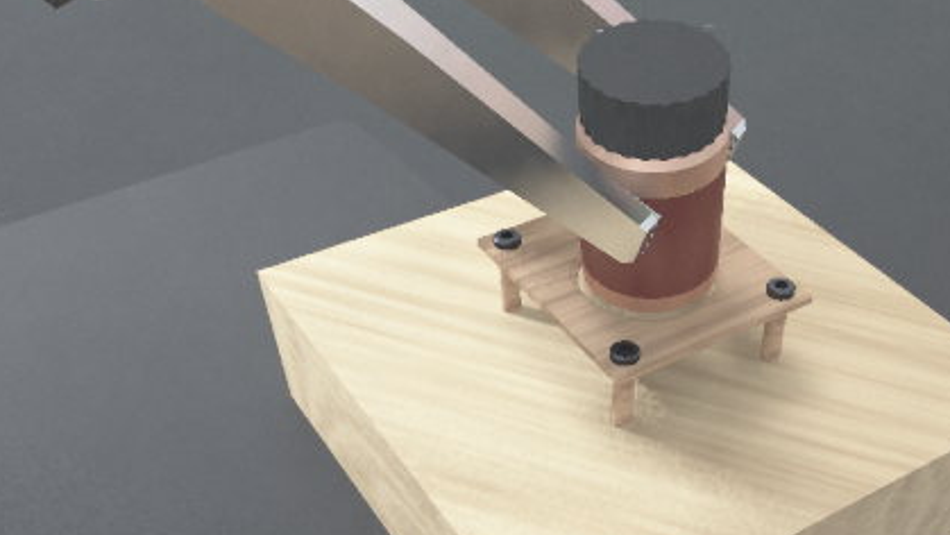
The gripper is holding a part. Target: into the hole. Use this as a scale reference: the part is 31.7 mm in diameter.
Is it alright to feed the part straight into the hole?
Not yet. Swing the part's top 5.7 deg away from the camera, pivoting on its bottom. Shift the part 0.7 mm left and 4.0 mm away from the camera. Then guide it straight in.
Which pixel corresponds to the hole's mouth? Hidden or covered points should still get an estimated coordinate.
(646, 273)
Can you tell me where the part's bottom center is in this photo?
(649, 272)
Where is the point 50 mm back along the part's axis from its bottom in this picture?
(653, 73)
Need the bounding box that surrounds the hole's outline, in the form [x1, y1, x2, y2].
[577, 233, 716, 315]
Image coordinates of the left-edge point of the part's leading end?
(591, 270)
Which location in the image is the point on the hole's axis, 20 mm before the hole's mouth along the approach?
(650, 197)
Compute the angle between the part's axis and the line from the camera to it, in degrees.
49.5 deg
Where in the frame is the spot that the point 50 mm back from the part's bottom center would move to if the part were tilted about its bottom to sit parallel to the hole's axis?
(660, 60)
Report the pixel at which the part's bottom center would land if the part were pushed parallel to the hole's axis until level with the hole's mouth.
(649, 283)
